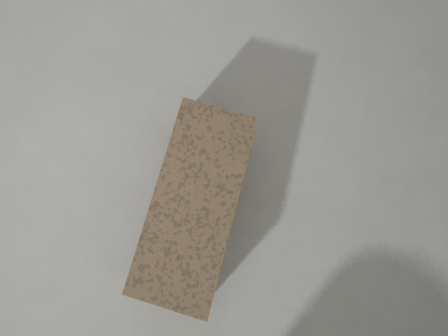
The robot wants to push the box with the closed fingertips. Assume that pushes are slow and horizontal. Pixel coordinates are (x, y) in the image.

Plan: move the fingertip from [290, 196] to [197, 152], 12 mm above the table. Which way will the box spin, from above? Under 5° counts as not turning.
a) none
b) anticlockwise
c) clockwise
b
